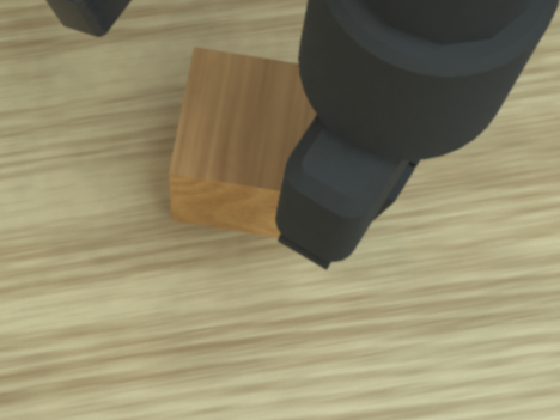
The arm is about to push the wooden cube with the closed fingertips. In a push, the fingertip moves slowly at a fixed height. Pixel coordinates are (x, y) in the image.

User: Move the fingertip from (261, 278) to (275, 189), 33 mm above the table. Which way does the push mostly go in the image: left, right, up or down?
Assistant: up

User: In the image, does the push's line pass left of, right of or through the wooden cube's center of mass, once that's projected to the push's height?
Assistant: Right of it

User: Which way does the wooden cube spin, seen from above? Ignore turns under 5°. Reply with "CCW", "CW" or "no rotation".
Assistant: CCW
